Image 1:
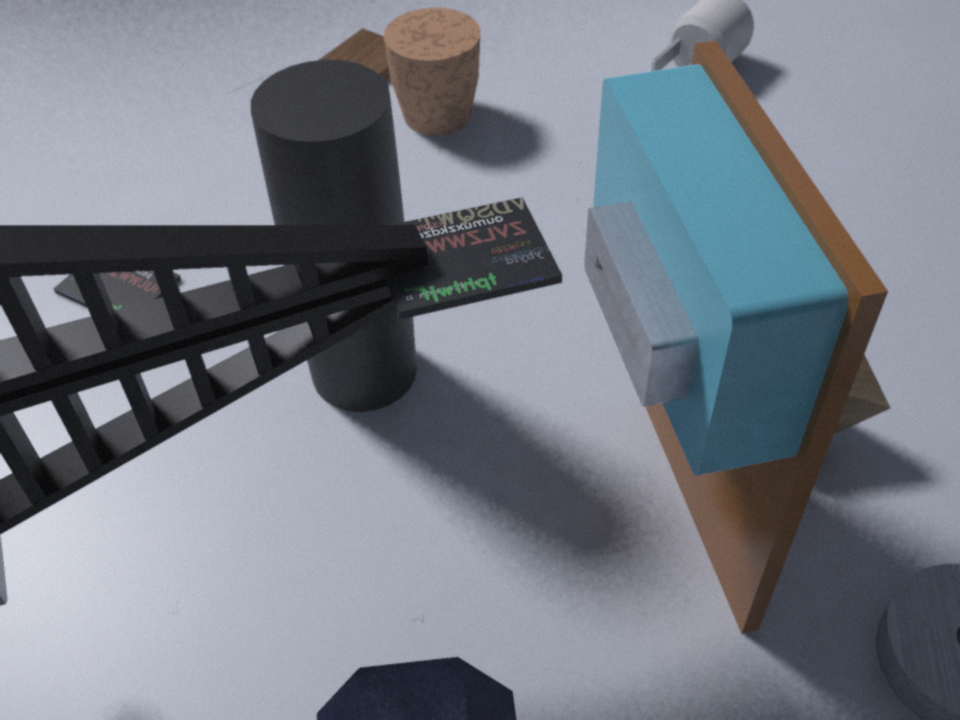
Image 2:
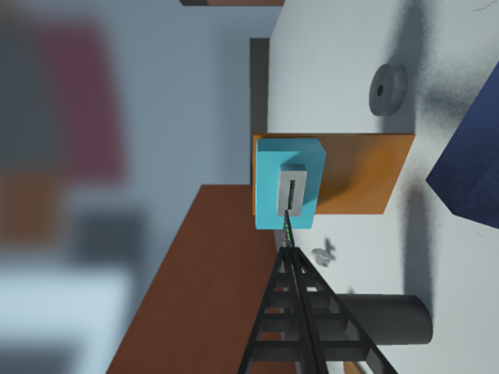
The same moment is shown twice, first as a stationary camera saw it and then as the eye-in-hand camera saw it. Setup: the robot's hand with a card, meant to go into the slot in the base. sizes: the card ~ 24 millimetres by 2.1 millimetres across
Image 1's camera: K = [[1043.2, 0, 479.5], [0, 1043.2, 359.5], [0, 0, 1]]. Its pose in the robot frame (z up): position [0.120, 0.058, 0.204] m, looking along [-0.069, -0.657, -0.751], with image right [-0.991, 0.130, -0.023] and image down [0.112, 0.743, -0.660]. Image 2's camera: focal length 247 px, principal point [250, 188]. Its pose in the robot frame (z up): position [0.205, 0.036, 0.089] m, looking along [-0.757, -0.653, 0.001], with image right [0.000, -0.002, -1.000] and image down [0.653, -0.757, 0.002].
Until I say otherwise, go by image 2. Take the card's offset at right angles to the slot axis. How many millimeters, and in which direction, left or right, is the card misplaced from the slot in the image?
7.8 mm, left
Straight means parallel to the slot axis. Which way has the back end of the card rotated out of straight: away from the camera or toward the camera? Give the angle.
Toward the camera, 4.2°
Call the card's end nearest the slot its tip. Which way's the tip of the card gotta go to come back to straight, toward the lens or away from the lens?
Toward
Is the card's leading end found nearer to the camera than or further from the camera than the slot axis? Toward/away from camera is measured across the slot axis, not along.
Further
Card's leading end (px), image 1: [542, 238]
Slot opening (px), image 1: [615, 304]
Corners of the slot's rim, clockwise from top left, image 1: [596, 254], [636, 346], [635, 357], [595, 266]
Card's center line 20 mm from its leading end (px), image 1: [444, 259]
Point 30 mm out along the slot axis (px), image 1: [461, 331]
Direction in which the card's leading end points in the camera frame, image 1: [0.96, -0.23, 0.18]
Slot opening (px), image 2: [291, 195]
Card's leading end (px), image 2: [284, 223]
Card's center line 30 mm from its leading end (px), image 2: [290, 256]
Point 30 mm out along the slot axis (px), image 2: [298, 226]
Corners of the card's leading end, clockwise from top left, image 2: [284, 209], [287, 209], [285, 236], [282, 236]
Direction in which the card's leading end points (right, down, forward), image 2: [0.01, -0.52, 0.85]
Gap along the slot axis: 9.9 mm
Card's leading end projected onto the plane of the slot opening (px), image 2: [283, 214]
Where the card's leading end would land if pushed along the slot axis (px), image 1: [590, 230]
